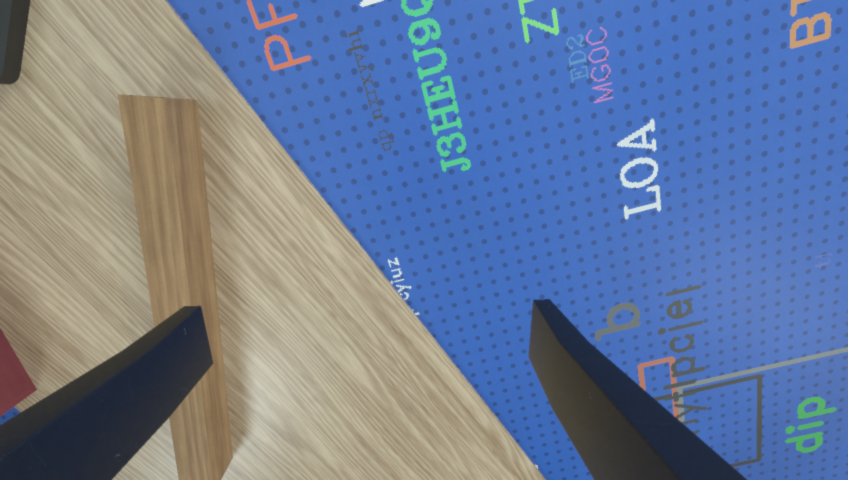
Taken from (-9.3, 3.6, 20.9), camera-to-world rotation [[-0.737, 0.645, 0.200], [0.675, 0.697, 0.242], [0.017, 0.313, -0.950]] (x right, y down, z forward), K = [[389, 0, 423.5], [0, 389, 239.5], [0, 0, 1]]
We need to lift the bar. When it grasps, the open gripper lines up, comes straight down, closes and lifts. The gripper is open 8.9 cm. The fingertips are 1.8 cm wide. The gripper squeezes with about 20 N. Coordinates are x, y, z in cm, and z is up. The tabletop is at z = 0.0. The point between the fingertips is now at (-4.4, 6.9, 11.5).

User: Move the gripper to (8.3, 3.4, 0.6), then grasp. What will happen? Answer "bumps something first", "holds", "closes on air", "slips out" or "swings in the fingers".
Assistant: holds

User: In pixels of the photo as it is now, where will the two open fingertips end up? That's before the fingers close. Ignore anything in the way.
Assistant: (117, 324) and (270, 321)

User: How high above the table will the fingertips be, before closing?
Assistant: 0.6 cm

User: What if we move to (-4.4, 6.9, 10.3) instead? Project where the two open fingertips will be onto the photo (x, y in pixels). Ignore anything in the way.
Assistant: (227, 314) and (519, 308)

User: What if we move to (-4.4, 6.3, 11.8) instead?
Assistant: (181, 325) and (520, 319)

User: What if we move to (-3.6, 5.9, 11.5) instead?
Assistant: (160, 330) and (486, 323)

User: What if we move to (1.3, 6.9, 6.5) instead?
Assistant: (182, 350) and (392, 345)

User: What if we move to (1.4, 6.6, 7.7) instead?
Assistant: (159, 365) and (385, 361)

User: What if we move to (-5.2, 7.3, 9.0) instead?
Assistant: (270, 285) and (536, 281)

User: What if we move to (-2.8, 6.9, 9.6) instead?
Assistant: (206, 333) and (476, 328)

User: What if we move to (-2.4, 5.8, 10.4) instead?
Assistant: (155, 330) and (448, 325)
